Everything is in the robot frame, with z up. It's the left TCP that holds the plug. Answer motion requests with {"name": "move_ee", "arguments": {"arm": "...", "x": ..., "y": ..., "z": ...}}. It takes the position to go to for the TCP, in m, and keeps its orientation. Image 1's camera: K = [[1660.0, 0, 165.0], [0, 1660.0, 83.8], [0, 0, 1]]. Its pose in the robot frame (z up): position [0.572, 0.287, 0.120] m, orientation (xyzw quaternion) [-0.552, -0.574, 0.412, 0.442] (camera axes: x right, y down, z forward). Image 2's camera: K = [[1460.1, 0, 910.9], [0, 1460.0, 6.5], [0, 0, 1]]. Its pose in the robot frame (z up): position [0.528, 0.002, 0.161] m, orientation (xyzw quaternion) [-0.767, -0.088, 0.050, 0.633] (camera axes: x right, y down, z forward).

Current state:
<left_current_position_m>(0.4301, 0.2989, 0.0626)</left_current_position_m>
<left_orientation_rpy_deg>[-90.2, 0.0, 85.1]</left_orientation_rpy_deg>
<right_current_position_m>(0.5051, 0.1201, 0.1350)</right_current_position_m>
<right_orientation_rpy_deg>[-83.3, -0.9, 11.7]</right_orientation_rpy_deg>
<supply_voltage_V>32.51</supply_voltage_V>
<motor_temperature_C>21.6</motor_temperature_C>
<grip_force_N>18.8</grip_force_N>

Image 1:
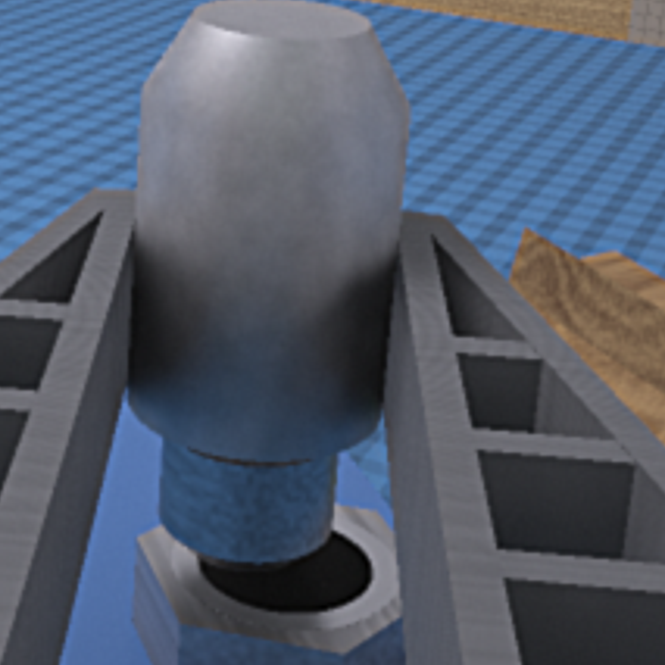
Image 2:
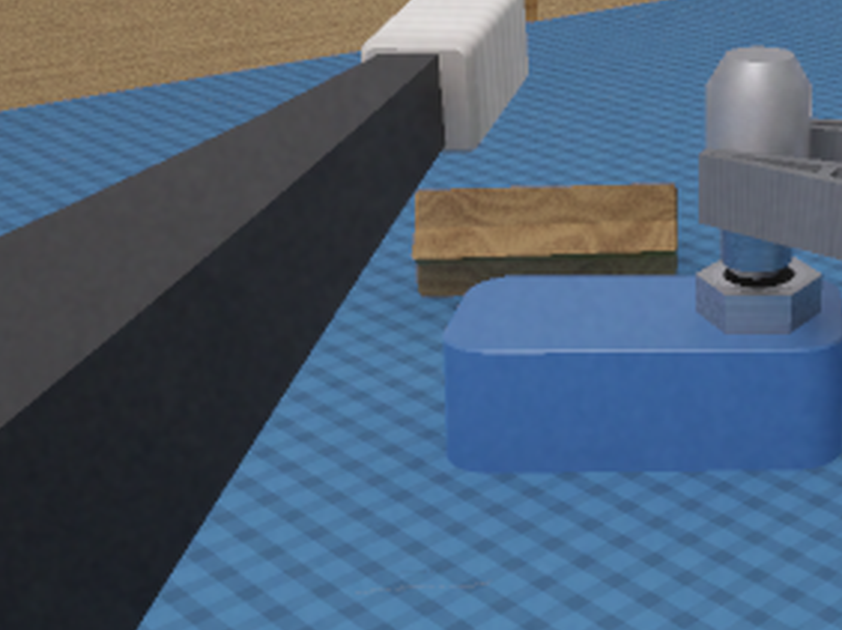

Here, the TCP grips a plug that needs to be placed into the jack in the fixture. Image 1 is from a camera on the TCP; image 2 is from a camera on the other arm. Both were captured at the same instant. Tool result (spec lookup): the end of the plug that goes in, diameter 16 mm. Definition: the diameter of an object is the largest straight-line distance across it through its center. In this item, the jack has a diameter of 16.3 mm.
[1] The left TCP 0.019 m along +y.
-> {"name": "move_ee", "arguments": {"arm": "left", "x": 0.4301, "y": 0.3179, "z": 0.0626}}
